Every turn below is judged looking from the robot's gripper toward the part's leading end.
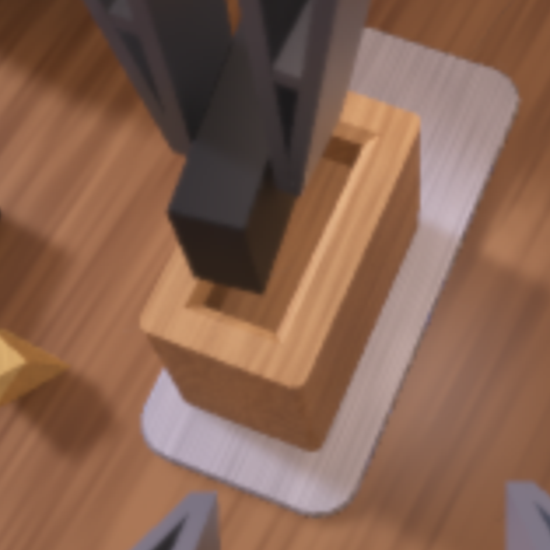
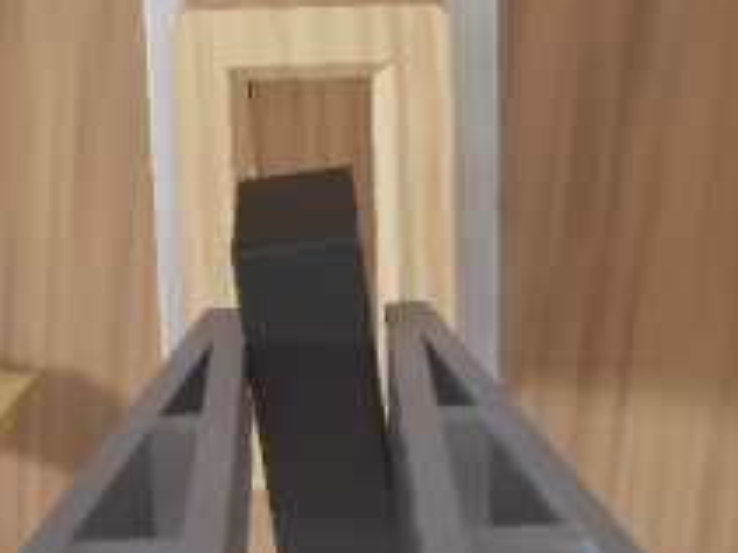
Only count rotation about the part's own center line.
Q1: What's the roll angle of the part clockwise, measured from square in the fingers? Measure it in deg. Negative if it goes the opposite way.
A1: -6.2
